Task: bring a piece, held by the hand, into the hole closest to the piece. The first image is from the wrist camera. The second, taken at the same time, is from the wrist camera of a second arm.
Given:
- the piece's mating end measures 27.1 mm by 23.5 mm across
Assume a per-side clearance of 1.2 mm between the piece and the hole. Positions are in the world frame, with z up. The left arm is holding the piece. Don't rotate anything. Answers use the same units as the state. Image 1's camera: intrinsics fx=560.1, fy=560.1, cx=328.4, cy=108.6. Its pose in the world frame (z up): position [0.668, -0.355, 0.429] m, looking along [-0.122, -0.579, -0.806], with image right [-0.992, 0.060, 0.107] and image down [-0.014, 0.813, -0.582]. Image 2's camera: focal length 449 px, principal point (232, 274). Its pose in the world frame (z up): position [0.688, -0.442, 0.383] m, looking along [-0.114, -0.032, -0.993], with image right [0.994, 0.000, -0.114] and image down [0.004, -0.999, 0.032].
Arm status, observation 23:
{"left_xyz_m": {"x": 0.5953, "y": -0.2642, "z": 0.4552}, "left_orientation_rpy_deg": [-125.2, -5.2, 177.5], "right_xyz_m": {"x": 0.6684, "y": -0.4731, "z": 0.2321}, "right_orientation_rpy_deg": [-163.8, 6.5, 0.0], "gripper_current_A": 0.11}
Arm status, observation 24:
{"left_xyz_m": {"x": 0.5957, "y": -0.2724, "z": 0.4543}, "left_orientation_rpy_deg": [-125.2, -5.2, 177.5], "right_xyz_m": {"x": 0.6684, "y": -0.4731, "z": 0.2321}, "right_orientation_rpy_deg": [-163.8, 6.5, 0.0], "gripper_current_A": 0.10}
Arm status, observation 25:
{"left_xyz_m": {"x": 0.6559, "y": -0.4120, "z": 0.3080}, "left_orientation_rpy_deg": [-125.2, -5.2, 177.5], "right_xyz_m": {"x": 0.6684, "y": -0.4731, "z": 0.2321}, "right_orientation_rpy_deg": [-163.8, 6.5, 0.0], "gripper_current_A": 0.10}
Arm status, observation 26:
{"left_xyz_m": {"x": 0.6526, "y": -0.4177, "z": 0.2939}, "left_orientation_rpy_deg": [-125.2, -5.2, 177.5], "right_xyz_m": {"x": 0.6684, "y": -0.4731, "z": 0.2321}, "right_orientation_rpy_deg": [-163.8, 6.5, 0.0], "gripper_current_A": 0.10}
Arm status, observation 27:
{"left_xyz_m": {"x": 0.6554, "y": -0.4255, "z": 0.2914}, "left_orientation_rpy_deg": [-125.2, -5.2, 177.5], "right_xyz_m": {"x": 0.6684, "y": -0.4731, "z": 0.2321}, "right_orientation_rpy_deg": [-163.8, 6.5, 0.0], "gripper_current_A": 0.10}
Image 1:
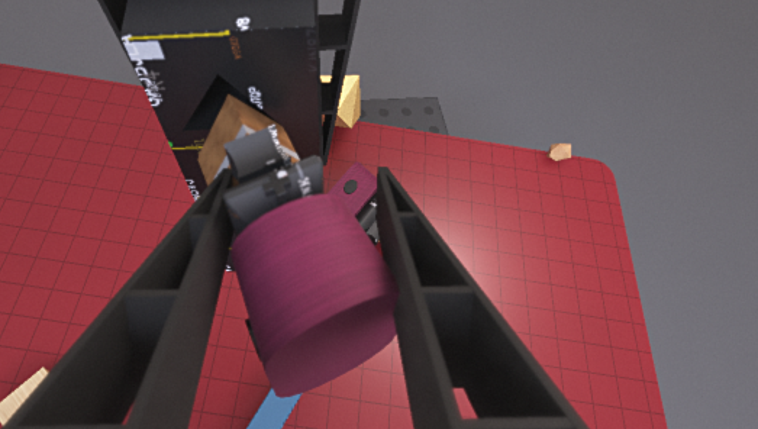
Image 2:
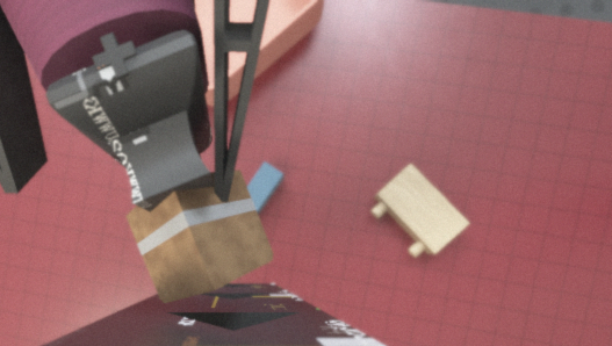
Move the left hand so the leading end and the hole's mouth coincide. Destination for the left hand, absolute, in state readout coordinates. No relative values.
{"x": 0.6583, "y": -0.4327, "z": 0.2881}

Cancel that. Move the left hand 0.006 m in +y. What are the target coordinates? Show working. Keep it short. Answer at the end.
Now at {"x": 0.6554, "y": -0.4255, "z": 0.2914}
Move by {"x": 0.0000, "y": 0.0060, "z": 0.0000}
x: 0.6554 + 0.0000 = 0.6554
y: -0.4255 + 0.0060 = -0.4195
z: 0.2914 + 0.0000 = 0.2914
Final answer: {"x": 0.6554, "y": -0.4195, "z": 0.2914}

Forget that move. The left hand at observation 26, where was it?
{"x": 0.6526, "y": -0.4177, "z": 0.2939}

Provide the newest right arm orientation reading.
[-163.8, 6.5, 0.0]

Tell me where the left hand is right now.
{"x": 0.6554, "y": -0.4255, "z": 0.2914}
